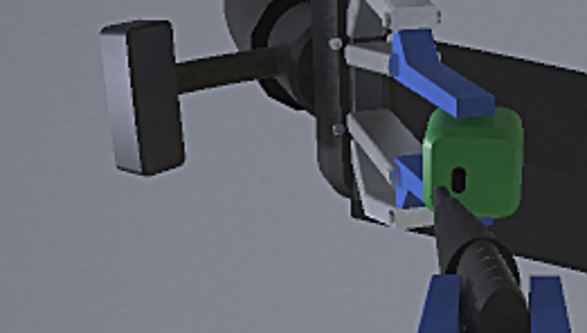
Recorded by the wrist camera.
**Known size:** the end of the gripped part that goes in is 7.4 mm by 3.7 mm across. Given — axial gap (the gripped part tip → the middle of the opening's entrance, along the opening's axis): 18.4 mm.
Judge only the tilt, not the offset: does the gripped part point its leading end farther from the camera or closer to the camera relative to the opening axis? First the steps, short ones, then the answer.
Leading end at [440, 197]
50 mm back along its center line: [472, 268]
If it were straight, that would be at [422, 297]
The difference has a component of 33.5 px closer to the camera
At about 4.49 px/mm, that's 33.5 / 4.49 = 7.5 mm
Its tail end leans asin(7.5 / 50) = 9° that way, so its leading end points farther from the camera
Final answer: Farther
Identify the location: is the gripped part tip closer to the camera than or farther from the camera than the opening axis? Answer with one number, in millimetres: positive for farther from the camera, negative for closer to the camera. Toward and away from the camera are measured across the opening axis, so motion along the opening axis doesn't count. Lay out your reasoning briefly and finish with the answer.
Leading end at [440, 197], opening at [458, 180]
Gap along the axis ≈ 18.4 mm
Pushed straight in, it lands at [445, 170]
Its miss has a component of 7.5 px closer to the camera
Scale that way ≈ 3.48 px/mm
Offset = 7.5 / 3.48 = 2.2 mm
Final answer: -2.2
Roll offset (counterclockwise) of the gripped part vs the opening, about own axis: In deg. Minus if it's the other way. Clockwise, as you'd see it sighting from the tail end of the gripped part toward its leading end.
2
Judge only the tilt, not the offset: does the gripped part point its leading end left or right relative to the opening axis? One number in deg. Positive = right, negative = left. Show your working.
Leading end at [440, 197]
50 mm back along its center line: [472, 268]
If it were straight, that would be at [422, 297]
The difference has a component of 44.3 px right
At about 5.12 px/mm, that's 44.3 / 5.12 = 8.7 mm
Its tail end leans asin(8.7 / 50) = 10° that way, so its leading end points left
Final answer: -10
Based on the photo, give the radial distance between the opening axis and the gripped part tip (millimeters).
4.5 mm
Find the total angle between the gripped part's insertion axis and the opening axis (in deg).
13°
